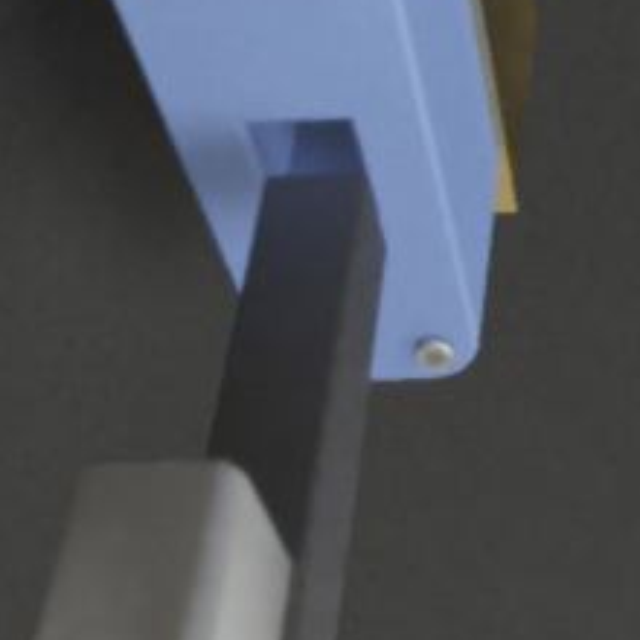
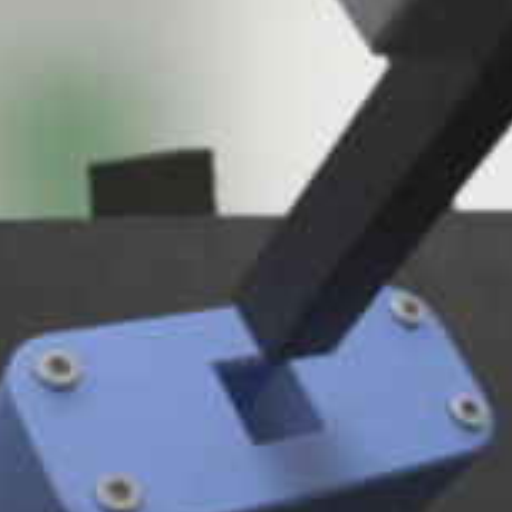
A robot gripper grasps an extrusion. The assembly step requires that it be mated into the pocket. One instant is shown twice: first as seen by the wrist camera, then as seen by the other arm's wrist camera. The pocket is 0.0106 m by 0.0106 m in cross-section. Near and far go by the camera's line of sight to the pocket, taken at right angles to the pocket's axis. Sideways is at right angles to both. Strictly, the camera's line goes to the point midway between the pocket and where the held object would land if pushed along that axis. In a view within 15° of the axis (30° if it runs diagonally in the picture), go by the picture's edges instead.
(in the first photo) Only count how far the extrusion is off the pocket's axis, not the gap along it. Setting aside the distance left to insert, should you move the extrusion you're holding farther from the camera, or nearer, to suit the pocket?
Farther

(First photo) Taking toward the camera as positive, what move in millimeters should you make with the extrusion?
-4 mm

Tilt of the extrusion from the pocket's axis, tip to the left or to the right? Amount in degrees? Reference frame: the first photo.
Left, 2 degrees

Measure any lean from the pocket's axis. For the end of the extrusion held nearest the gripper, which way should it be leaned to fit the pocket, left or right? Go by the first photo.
left

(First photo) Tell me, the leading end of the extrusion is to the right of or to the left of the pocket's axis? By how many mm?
Right, 3 mm

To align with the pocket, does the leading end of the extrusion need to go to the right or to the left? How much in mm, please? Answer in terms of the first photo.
Left, 3 mm
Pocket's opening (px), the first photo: [309, 170]
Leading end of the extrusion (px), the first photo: [327, 215]
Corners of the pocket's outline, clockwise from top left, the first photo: [243, 127], [346, 124], [372, 210], [275, 214]
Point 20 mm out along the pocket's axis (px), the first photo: [277, 303]
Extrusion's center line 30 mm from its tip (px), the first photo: [287, 451]
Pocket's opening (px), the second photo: [274, 396]
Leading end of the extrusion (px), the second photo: [282, 323]
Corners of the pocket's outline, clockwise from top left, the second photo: [218, 367], [290, 354], [329, 426], [257, 442]
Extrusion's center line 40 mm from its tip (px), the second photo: [465, 75]
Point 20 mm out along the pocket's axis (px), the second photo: [352, 296]
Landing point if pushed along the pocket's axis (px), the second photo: [246, 372]
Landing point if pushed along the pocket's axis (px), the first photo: [341, 152]

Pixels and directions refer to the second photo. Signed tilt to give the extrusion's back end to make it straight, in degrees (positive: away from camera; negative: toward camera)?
-2°

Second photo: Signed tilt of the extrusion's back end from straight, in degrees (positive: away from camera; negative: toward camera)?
+2°
